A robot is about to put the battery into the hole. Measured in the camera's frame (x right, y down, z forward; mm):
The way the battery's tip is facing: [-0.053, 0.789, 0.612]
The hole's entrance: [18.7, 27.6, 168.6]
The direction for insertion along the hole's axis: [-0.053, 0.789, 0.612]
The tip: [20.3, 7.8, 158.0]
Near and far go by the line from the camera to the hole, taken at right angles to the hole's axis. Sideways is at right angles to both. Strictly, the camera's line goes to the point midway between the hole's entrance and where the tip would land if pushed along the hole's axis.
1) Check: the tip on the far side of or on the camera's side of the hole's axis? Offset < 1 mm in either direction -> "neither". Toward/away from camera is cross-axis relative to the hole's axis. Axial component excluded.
Far side
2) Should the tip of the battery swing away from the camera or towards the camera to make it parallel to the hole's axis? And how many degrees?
0°
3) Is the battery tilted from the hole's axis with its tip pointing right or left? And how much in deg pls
0°
